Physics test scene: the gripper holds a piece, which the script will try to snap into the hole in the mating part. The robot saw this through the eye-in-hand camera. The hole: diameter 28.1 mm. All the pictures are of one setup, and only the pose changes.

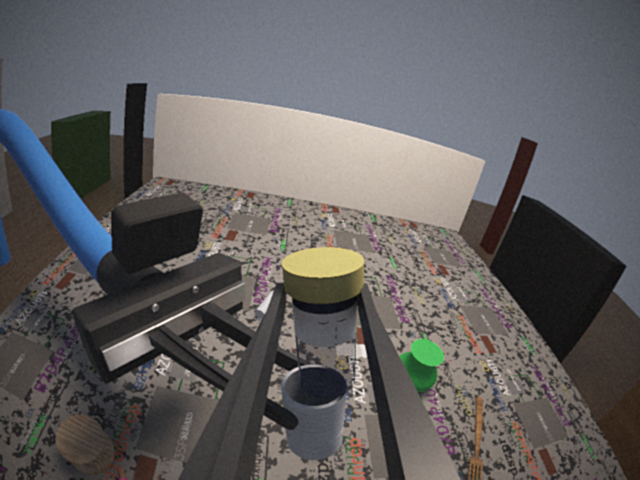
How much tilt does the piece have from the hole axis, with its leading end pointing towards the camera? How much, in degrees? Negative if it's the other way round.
0
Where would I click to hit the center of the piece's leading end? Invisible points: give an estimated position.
(327, 380)
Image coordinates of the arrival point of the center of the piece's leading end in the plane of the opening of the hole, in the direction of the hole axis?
(327, 382)
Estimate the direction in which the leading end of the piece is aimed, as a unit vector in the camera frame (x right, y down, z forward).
[0.04, 0.96, 0.29]

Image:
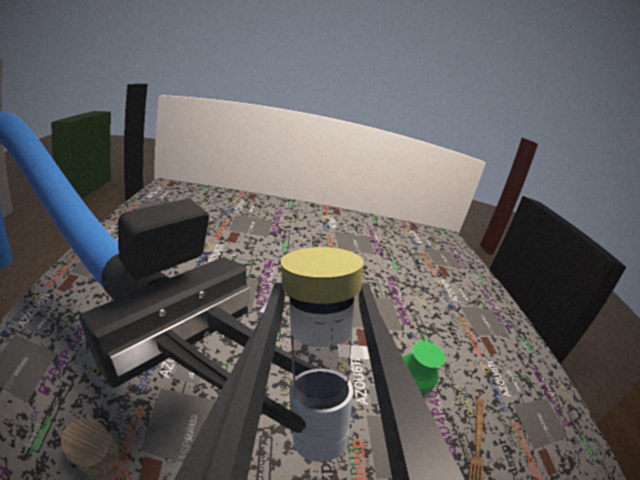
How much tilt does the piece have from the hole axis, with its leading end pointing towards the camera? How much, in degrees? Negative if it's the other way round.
0
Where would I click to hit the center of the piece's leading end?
(320, 380)
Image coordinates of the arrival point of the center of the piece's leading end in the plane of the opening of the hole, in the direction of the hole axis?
(320, 389)
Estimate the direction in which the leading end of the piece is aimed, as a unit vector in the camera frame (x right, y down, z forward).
[-0.01, 0.96, 0.29]

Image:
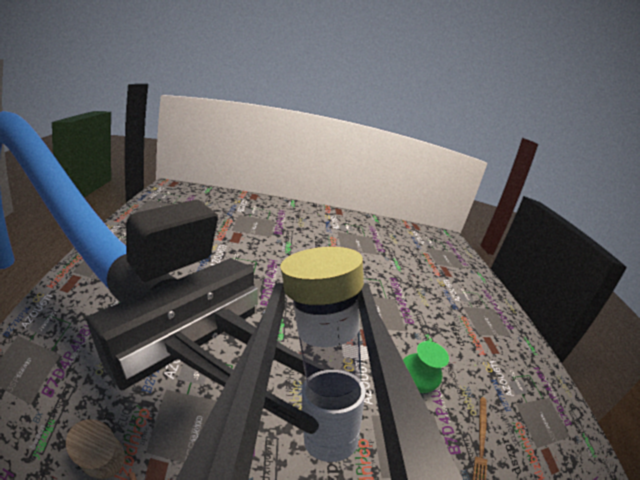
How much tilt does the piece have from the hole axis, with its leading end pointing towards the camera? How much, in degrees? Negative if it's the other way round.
-1
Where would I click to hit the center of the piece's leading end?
(334, 378)
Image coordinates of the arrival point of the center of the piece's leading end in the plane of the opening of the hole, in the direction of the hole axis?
(333, 389)
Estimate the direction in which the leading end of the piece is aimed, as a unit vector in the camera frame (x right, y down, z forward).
[0.10, 0.95, 0.31]

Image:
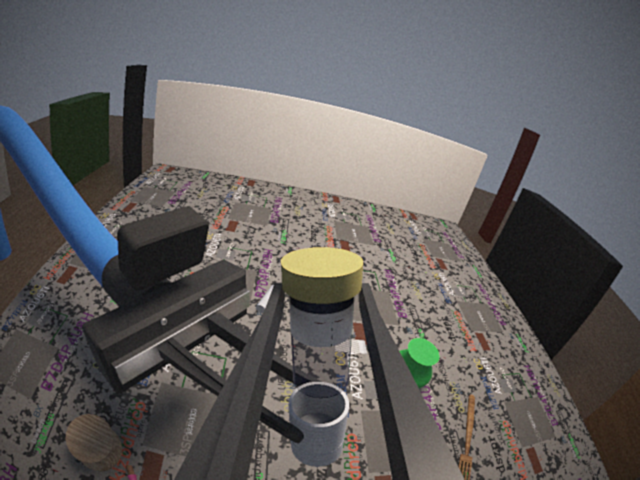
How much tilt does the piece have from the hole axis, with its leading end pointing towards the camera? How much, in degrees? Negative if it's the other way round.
4
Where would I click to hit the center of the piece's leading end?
(320, 380)
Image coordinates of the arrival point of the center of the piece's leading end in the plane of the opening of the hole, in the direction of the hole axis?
(319, 403)
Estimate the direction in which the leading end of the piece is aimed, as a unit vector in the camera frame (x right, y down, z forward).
[-0.01, 0.96, 0.29]

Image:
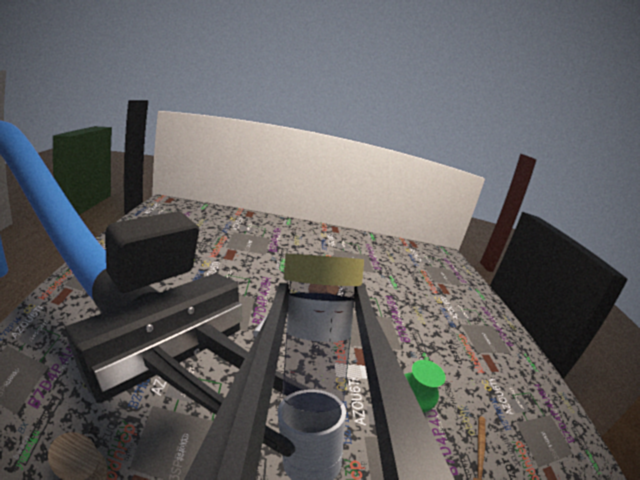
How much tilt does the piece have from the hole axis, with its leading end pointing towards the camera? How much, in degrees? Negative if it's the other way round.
17
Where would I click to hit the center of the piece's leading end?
(313, 399)
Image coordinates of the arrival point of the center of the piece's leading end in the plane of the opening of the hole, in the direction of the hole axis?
(313, 417)
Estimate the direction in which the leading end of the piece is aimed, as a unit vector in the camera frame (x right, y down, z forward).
[-0.08, 0.99, -0.07]

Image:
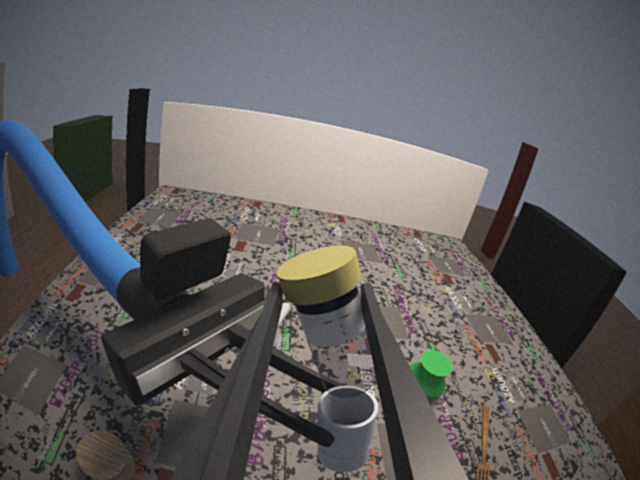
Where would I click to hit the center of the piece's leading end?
(351, 379)
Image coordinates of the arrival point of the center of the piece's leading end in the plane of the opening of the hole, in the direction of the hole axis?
(348, 408)
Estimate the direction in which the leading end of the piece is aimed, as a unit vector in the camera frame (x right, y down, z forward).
[0.27, 0.93, 0.25]

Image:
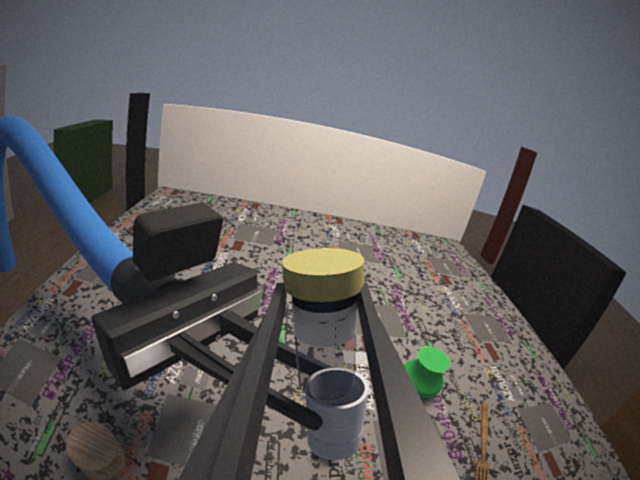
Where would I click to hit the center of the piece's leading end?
(326, 382)
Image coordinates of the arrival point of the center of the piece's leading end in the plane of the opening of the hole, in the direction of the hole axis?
(326, 393)
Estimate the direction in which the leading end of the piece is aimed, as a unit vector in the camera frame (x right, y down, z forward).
[0.03, 0.97, 0.26]

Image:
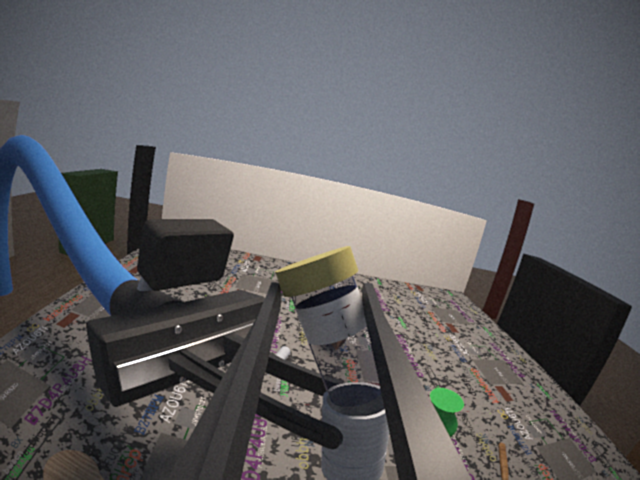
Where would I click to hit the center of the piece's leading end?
(359, 390)
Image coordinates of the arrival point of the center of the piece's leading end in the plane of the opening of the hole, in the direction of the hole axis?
(358, 398)
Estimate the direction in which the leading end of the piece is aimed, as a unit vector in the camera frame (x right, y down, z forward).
[0.33, 0.95, 0.01]
